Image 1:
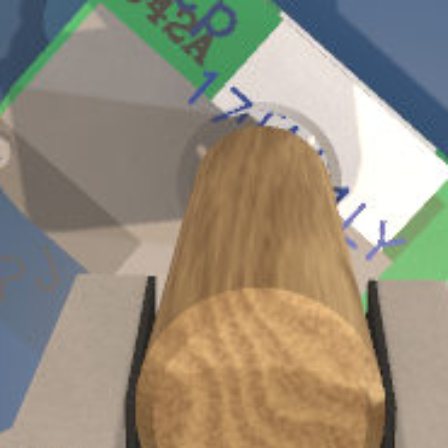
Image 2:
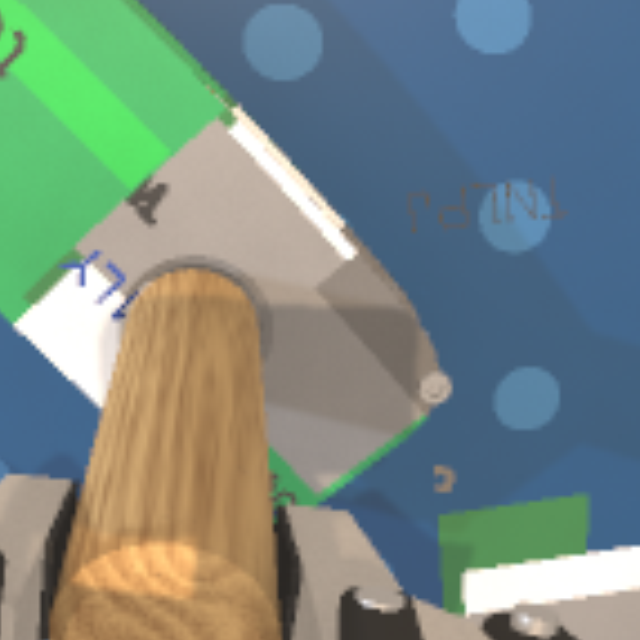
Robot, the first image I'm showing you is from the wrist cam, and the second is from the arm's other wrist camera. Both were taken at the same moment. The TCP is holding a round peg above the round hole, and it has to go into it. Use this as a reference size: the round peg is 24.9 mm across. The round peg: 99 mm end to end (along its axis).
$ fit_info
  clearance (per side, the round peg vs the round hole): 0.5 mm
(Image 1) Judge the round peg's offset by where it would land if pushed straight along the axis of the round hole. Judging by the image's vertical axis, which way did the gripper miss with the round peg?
Down

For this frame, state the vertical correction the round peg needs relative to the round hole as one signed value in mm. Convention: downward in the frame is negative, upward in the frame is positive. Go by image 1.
+1 mm
